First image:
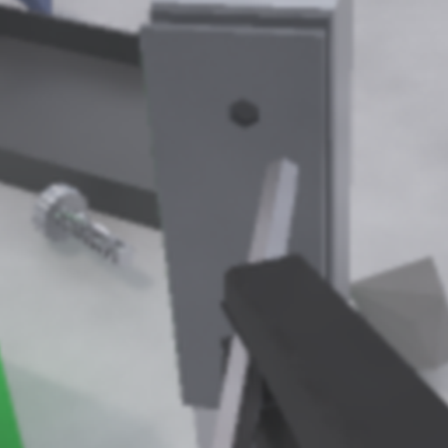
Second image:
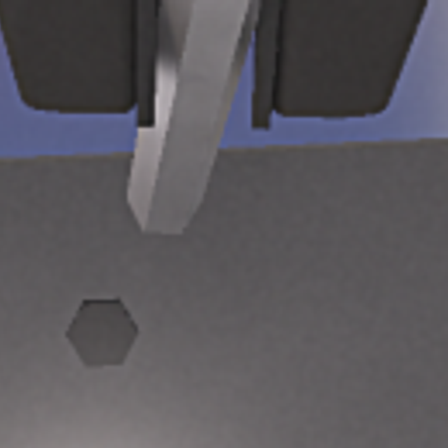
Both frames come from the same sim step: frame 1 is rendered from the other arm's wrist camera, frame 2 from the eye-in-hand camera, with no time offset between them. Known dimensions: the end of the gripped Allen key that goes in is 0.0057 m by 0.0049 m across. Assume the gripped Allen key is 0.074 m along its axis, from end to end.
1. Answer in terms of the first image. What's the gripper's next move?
Swing the gripped Allen key's tail end 4° left, pivoting on its leading end. Roll it 4° counterclockwise, as seen from its tail end. Move the gripped Allen key 9 mm left and 2 mm to the near side. Then push it straight in.

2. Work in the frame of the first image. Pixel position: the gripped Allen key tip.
x=282, y=171

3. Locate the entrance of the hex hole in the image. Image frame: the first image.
x=243, y=113

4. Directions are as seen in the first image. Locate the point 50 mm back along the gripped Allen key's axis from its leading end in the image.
x=243, y=391

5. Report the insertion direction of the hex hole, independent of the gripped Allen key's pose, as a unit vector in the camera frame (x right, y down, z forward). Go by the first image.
[0.24, -0.62, 0.74]

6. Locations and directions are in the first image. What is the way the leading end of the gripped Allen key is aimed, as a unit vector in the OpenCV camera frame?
[0.17, -0.65, 0.74]

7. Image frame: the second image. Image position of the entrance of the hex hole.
x=102, y=332

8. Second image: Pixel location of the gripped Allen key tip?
x=163, y=200

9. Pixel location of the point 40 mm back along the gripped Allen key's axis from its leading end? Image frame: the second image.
x=206, y=23

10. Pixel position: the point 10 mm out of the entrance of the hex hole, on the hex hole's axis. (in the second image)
x=103, y=317

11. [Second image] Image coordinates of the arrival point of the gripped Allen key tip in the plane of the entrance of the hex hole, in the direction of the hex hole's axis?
x=159, y=221

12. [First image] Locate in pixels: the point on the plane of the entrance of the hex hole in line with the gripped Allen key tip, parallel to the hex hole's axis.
x=292, y=140
